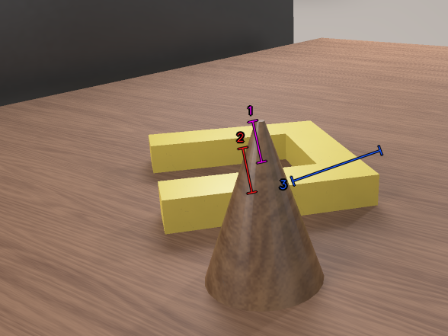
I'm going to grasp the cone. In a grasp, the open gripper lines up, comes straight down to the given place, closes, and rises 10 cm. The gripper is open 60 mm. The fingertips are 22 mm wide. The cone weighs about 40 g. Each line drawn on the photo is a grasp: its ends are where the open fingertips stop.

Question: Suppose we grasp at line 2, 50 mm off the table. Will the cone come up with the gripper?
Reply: Yes
